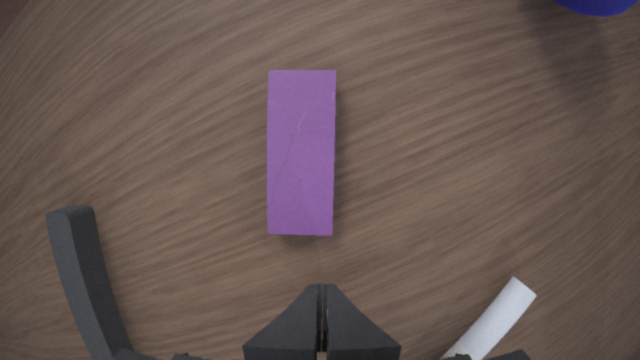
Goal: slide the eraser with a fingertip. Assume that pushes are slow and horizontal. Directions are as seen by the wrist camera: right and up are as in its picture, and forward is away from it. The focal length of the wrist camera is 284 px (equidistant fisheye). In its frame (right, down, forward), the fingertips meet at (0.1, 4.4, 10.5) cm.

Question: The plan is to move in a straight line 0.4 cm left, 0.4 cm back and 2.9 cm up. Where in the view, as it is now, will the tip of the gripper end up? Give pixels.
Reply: (311, 221)

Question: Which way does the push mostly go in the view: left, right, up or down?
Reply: up

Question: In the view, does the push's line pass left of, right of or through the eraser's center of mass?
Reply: Through it

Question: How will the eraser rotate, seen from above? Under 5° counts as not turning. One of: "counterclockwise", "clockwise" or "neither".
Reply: neither

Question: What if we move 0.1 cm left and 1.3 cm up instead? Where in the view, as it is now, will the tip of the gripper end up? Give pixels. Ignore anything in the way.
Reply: (319, 261)
